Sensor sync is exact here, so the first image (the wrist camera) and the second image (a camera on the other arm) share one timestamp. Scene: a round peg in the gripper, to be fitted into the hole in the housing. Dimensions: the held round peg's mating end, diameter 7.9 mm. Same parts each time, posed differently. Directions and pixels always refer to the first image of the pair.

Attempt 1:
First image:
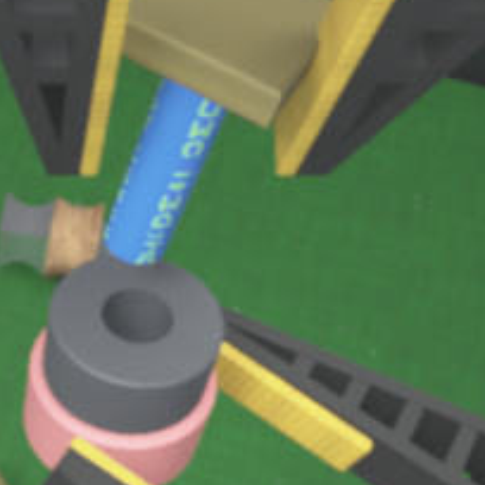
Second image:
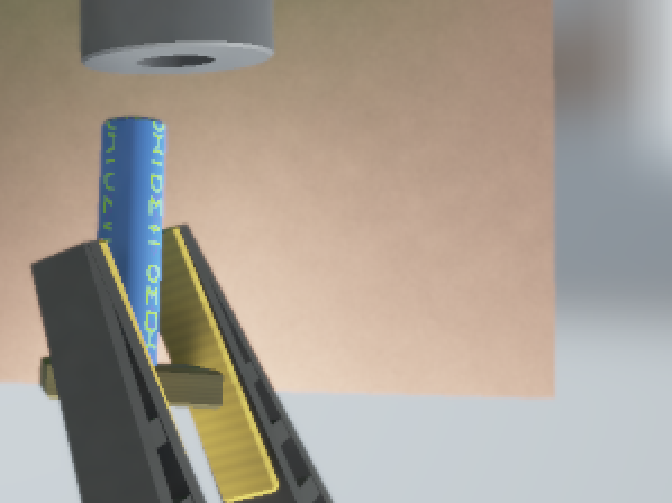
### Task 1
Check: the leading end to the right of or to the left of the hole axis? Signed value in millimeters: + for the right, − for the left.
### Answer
-2.6
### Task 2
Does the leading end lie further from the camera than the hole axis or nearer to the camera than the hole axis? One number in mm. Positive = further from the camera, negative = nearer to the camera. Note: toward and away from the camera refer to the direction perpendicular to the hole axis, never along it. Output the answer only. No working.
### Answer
+5.5
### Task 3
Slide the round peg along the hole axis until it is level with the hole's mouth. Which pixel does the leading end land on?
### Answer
(125, 281)

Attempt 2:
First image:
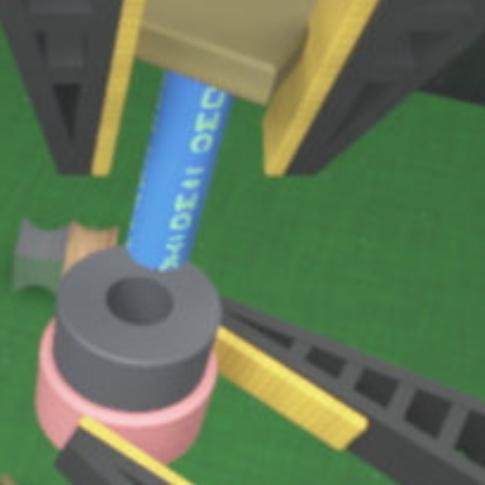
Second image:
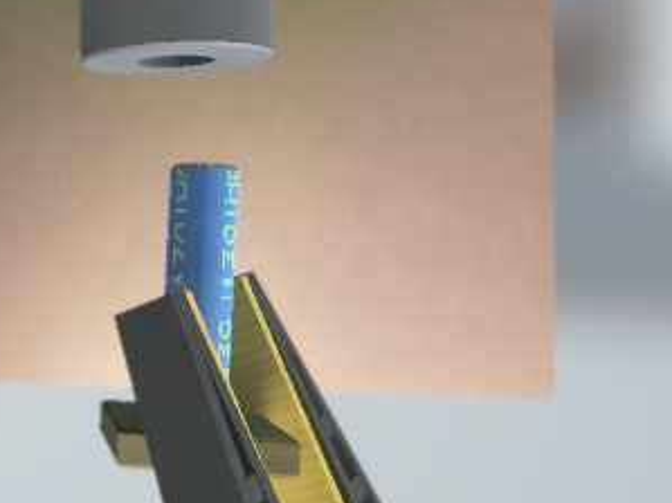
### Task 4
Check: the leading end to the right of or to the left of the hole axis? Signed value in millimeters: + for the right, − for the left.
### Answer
+1.0
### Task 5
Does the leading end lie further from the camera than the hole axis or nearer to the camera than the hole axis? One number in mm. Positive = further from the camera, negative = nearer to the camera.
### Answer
-3.5
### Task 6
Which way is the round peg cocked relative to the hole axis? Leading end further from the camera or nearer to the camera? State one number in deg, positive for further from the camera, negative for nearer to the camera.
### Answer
-3
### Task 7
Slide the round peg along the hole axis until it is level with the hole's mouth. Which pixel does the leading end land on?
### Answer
(143, 320)

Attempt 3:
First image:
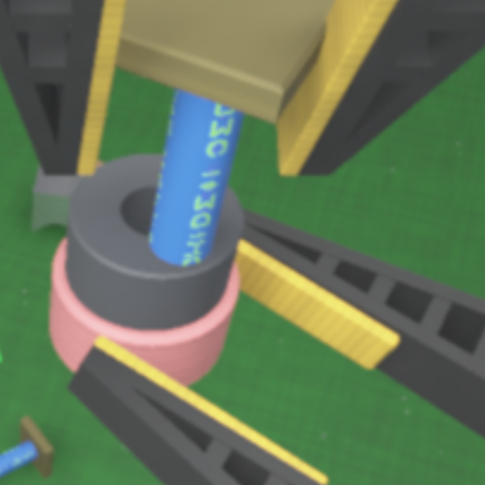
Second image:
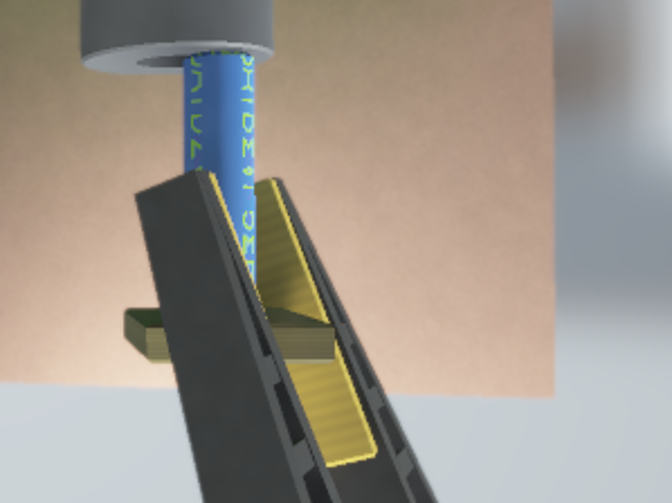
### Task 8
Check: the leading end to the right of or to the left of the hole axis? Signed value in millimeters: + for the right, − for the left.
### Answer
+3.8
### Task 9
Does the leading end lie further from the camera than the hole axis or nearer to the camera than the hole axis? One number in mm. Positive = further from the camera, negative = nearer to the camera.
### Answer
-5.4
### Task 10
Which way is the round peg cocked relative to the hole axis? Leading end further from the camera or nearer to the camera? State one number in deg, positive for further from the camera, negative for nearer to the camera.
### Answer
0
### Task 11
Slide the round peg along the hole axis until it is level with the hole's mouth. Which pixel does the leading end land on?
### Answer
(180, 245)

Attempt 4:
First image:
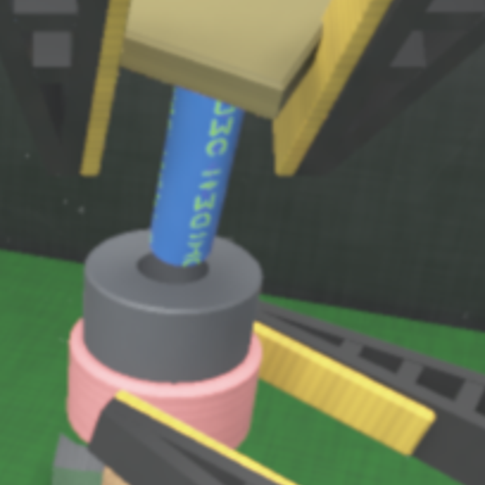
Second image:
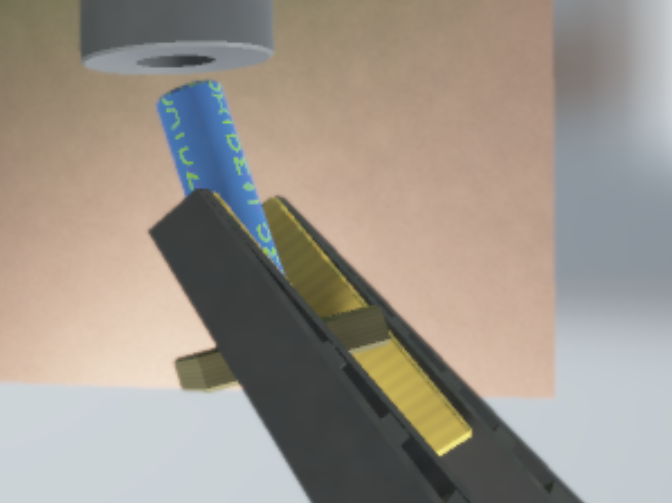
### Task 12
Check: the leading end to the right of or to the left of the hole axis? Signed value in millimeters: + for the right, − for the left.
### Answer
+0.7
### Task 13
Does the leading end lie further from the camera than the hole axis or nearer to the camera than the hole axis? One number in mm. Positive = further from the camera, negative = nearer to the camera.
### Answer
-1.5
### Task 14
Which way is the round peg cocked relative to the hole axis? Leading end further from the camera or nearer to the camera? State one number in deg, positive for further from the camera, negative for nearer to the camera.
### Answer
+18
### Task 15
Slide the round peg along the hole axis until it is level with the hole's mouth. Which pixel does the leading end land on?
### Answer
(177, 272)

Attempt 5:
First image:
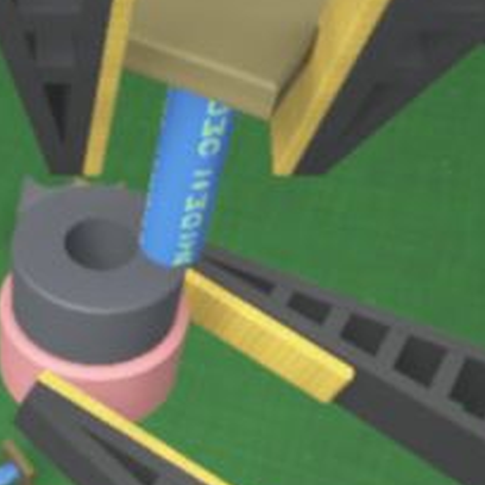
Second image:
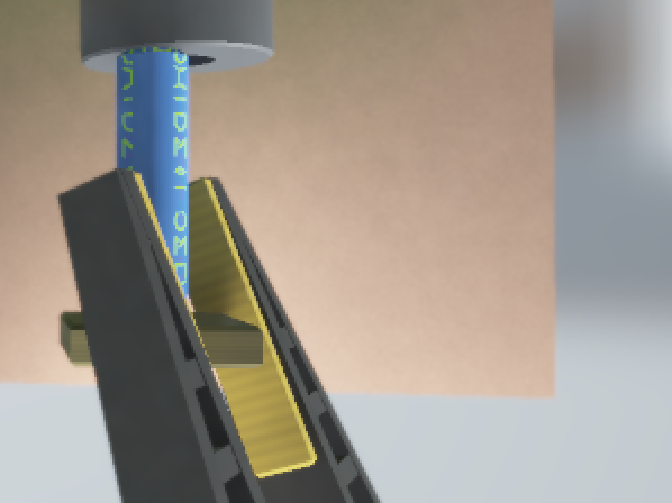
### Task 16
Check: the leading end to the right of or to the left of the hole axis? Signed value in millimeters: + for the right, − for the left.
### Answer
+8.8
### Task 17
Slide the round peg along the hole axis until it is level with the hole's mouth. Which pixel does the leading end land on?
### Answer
(170, 247)
